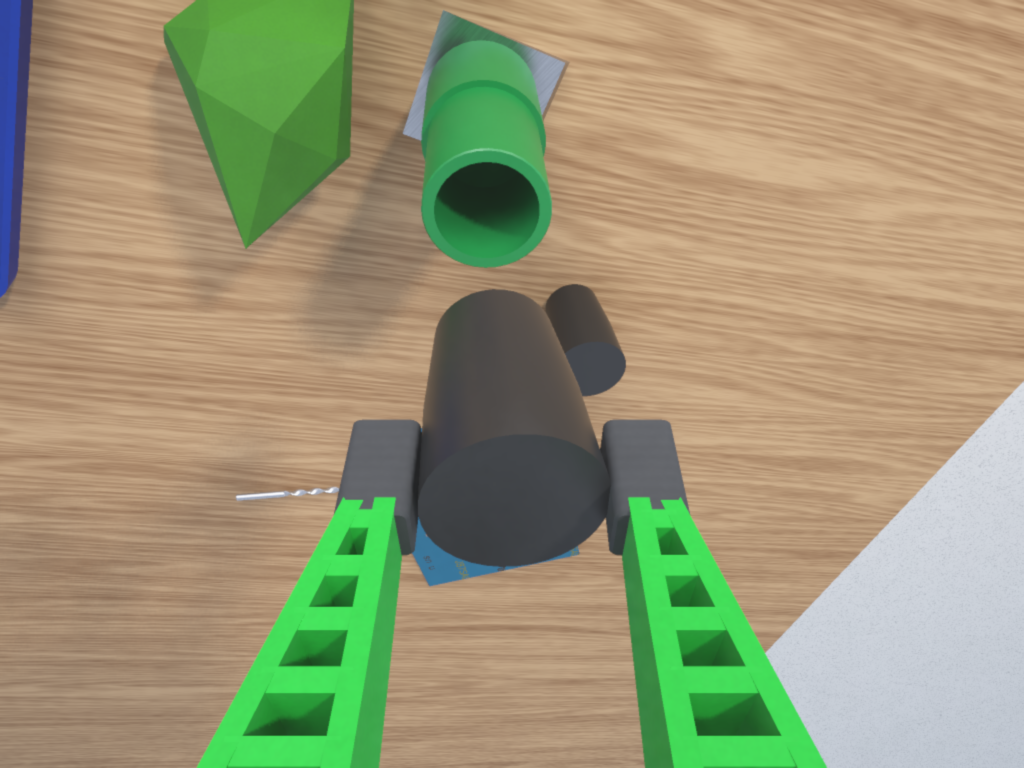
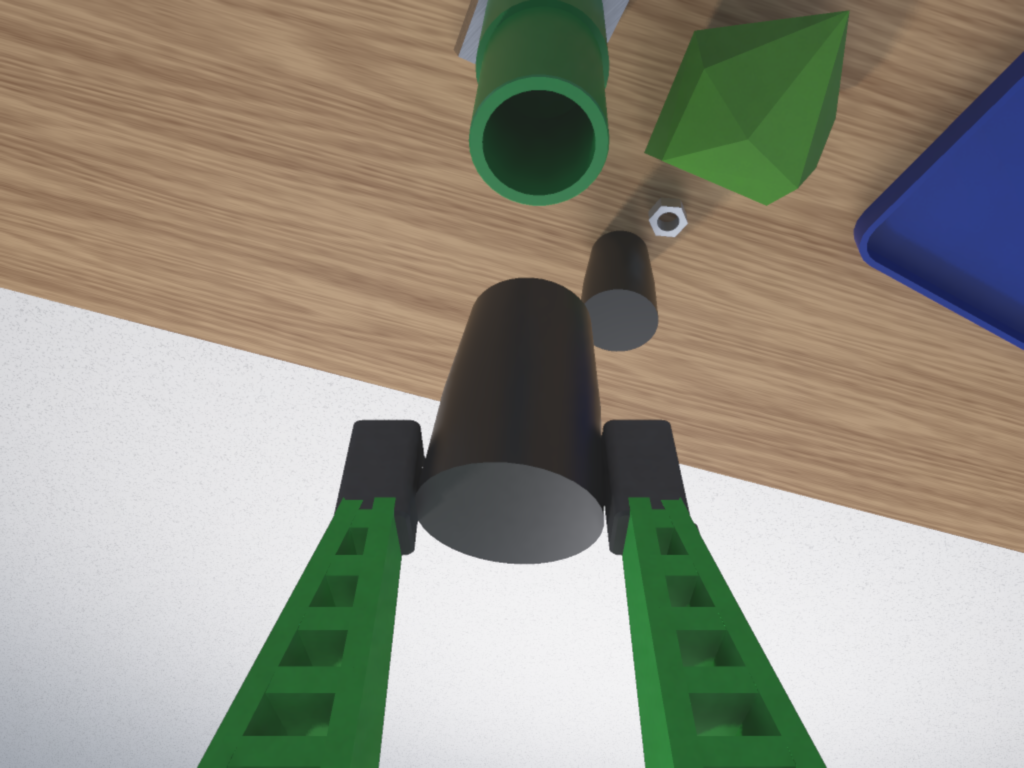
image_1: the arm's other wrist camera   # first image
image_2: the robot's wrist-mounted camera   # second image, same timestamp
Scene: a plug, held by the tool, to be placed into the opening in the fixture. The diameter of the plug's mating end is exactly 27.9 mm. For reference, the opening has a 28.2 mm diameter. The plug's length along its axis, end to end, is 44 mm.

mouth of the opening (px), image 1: (487, 212)
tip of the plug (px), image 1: (493, 340)
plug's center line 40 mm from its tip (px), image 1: (513, 488)
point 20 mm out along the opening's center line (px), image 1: (488, 251)
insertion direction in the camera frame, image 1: [-0.05, -0.66, 0.75]
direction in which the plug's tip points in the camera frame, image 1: [-0.10, -0.62, 0.77]
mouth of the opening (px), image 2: (538, 145)
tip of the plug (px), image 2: (530, 324)
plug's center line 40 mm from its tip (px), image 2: (510, 498)
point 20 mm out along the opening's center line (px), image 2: (536, 188)
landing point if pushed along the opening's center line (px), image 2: (537, 163)
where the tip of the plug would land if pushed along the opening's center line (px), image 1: (487, 195)
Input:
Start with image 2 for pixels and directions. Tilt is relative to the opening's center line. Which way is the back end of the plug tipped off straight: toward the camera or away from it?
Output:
The back end is tipped away from the camera.
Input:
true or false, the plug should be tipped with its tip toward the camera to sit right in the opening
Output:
false
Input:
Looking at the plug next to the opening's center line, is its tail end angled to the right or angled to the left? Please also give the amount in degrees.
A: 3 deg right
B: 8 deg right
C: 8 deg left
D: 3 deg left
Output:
D
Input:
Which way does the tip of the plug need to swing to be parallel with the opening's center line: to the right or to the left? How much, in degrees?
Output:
left, 3 deg
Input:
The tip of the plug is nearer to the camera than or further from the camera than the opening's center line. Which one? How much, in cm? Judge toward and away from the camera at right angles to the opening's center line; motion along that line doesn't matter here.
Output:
further, 0.48 cm
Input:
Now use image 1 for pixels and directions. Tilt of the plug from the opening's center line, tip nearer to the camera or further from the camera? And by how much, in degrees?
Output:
further, 2 deg
